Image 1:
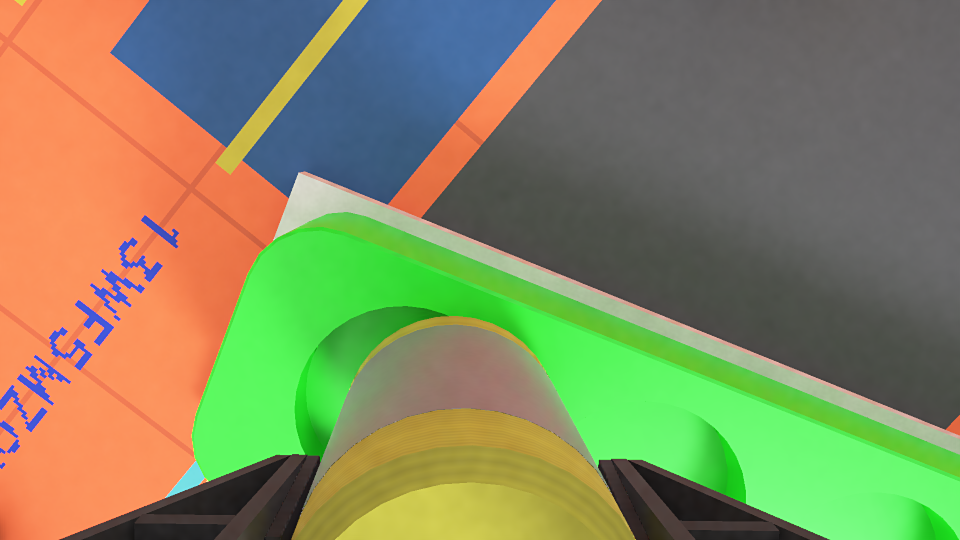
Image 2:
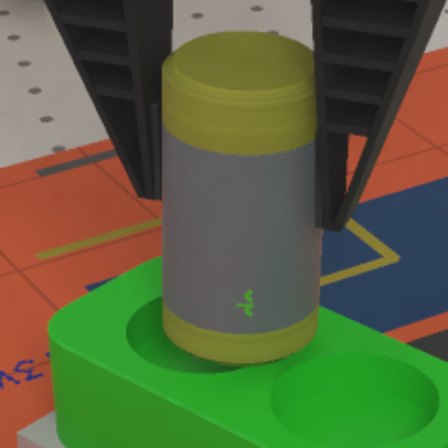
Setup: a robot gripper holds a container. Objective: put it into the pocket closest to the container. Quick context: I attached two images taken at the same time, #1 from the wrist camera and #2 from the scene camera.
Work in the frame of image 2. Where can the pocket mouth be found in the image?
[207, 329]

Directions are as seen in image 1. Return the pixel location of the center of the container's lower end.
[451, 416]

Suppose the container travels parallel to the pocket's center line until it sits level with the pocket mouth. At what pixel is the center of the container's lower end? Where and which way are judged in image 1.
[451, 413]

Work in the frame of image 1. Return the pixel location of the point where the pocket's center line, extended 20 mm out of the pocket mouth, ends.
[390, 469]

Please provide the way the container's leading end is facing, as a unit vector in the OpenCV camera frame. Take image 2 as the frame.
[-0.04, 0.82, 0.57]

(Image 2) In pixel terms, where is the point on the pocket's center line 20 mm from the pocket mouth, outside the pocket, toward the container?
[203, 236]

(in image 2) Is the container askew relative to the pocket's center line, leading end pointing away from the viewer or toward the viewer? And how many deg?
toward, 1°

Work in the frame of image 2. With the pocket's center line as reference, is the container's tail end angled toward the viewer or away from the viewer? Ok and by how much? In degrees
away, 1°

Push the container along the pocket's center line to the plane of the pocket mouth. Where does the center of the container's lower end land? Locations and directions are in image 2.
[240, 335]

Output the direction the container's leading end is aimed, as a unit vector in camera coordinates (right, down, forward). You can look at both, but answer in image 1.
[-0.05, -0.12, 0.99]

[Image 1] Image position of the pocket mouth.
[403, 412]

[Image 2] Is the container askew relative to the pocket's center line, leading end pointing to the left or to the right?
left

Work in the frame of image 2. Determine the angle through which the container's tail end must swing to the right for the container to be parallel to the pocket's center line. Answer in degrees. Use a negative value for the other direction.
-2

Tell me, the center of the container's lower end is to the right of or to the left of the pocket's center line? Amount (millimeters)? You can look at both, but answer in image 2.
right, 6.2 mm

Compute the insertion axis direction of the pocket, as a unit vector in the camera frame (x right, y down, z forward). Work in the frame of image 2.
[0.01, 0.81, 0.58]

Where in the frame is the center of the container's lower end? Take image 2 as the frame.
[240, 331]

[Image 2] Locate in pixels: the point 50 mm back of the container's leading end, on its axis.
[245, 86]

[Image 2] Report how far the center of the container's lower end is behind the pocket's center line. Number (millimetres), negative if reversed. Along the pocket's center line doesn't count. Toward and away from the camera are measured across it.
-2.6

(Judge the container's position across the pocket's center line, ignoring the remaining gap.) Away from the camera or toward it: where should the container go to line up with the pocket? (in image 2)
Away from it

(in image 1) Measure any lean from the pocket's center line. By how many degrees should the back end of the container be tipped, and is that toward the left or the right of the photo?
2°, toward the left.
